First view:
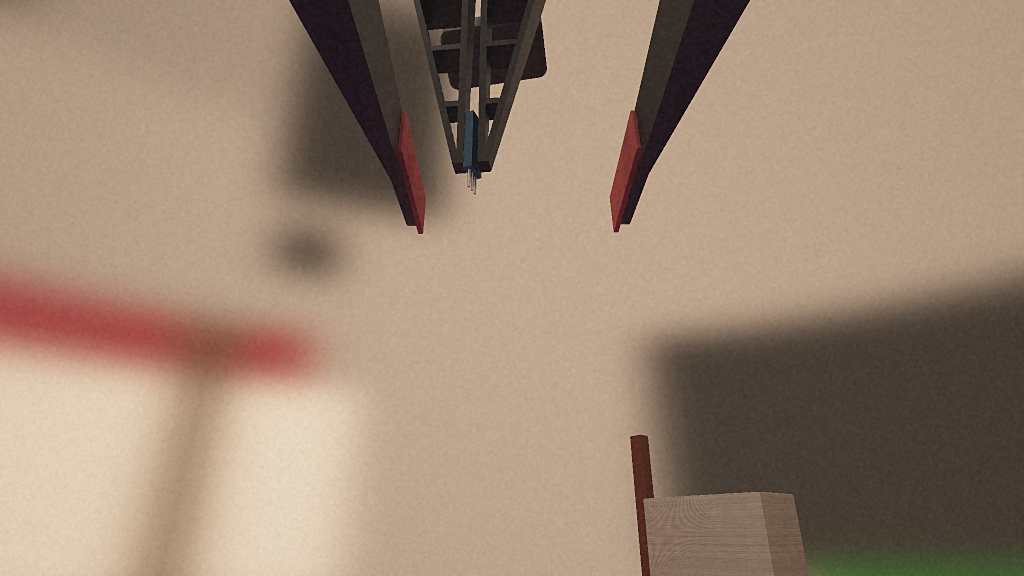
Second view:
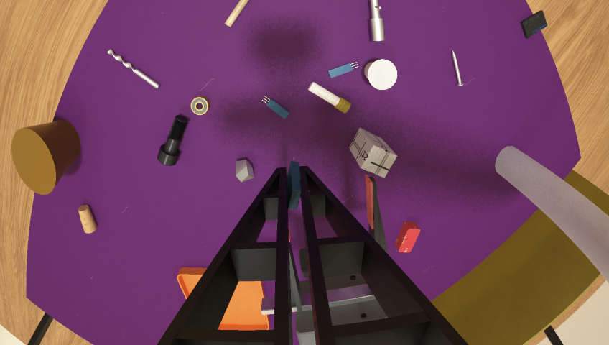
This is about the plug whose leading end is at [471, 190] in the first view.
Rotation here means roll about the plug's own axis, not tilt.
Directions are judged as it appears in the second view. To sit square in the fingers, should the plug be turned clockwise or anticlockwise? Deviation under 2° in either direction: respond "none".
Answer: Anticlockwise
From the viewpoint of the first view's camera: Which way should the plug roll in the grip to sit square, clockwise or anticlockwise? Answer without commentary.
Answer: Clockwise
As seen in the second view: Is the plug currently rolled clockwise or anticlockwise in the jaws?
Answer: Clockwise
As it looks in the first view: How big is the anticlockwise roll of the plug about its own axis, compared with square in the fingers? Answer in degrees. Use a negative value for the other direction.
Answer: +16
